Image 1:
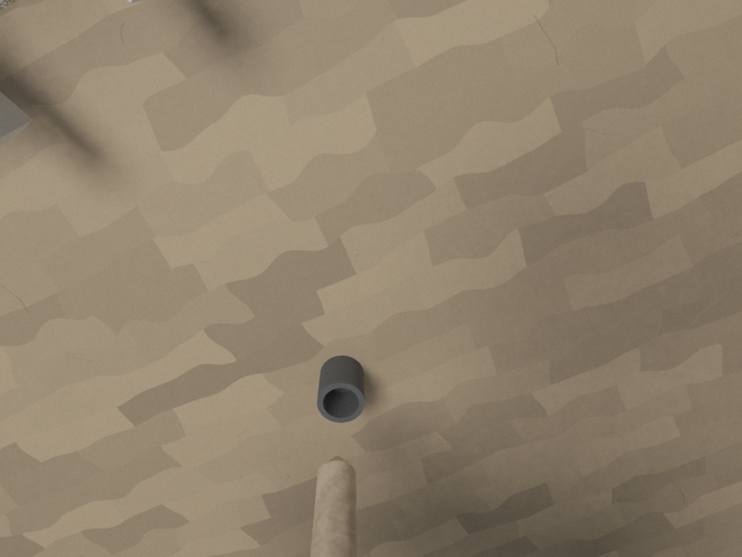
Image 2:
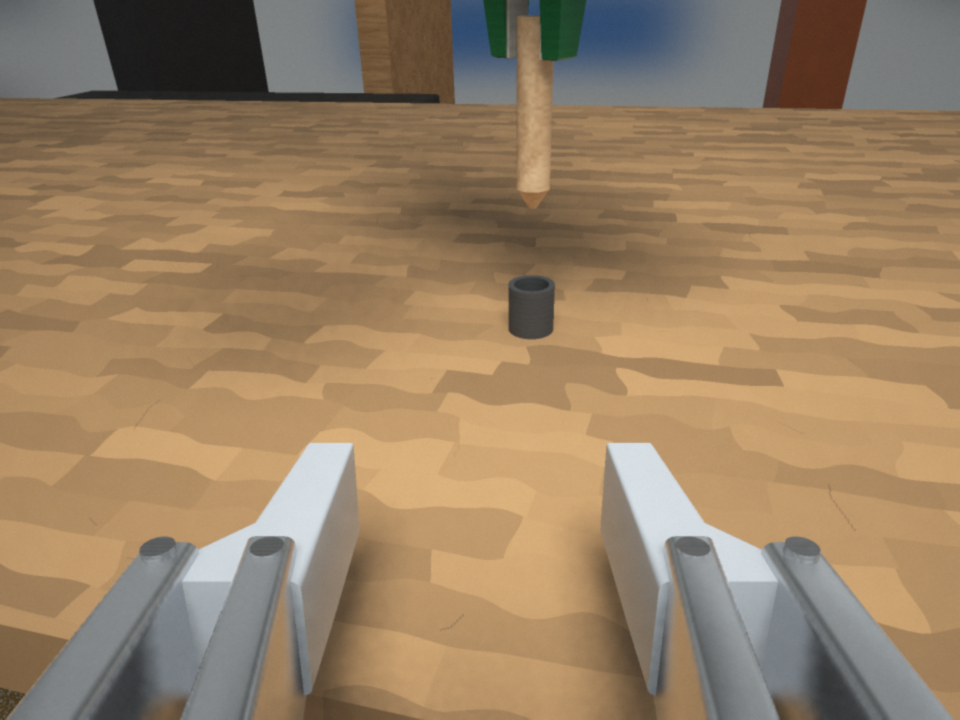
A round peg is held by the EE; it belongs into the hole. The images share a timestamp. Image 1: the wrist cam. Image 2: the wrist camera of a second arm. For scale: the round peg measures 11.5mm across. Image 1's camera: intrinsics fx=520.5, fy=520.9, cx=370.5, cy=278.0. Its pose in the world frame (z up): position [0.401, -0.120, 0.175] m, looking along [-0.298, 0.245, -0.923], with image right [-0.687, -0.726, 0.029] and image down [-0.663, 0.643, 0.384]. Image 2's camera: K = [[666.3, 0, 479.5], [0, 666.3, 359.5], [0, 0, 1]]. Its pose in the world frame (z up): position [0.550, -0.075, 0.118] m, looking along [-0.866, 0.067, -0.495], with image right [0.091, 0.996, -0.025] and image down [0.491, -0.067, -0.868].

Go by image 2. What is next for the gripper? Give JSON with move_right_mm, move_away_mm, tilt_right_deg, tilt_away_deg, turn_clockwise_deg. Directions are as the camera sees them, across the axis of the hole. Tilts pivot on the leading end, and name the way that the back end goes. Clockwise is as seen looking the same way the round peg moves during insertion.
{"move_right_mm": 0.0, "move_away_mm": 0.5, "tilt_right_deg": 0, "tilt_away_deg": 0, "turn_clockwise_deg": 0}
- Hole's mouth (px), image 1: x=340, y=403
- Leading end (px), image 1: x=337, y=459
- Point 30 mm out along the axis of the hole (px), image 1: x=338, y=462
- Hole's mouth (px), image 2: x=531, y=284
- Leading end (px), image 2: x=532, y=207
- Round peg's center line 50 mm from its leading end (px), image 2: x=535, y=50
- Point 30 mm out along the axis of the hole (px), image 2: x=532, y=204
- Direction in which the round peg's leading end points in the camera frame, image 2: [0.02, 0.87, 0.49]
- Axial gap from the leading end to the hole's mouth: 29.2 mm
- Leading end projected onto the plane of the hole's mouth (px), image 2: x=531, y=284
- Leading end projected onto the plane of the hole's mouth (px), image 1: x=340, y=402
